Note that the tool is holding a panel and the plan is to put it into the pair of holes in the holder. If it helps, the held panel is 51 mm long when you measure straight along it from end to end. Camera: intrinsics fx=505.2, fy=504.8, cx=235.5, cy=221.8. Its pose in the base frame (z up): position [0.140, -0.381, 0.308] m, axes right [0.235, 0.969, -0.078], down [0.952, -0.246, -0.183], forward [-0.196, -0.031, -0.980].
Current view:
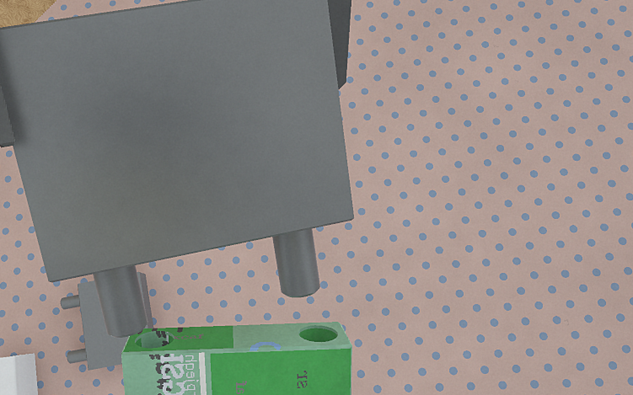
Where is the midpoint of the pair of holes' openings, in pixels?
[236, 336]

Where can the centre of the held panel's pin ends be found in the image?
[216, 310]

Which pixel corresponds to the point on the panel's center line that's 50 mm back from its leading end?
[161, 22]

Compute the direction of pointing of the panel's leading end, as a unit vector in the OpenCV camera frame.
[0.17, 0.96, 0.21]

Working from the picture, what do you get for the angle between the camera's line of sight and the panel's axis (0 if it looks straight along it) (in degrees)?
68 degrees

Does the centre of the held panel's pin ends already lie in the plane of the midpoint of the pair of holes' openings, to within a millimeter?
no

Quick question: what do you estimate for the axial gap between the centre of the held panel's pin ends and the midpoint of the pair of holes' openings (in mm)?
8 mm

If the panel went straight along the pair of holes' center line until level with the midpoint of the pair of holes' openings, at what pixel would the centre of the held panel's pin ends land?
[218, 350]

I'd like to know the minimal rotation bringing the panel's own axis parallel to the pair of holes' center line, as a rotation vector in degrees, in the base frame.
[-3, 0, -7]

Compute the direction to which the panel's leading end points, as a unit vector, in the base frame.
[0.91, -0.08, -0.40]

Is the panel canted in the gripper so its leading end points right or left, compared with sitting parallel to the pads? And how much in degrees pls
0 degrees

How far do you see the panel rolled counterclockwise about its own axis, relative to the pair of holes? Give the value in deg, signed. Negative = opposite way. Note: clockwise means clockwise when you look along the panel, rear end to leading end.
8

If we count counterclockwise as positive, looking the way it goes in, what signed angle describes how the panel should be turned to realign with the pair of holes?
-8°

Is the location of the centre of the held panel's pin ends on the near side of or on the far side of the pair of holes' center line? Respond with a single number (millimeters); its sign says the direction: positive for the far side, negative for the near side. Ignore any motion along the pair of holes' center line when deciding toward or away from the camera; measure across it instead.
-6

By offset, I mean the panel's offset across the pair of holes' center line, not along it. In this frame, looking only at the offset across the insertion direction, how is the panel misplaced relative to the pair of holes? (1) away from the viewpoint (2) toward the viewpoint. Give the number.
2

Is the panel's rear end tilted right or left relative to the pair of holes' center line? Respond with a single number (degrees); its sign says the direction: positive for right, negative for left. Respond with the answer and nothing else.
-8

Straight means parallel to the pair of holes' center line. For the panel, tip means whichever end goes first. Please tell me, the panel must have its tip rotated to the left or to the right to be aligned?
To the left.

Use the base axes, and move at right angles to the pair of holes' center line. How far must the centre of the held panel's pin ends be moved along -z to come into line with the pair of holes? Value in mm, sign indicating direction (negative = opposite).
6

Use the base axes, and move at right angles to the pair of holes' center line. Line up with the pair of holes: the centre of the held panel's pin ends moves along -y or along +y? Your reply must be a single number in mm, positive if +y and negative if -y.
3

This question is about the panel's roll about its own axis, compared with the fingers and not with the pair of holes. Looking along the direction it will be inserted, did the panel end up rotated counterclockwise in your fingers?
No
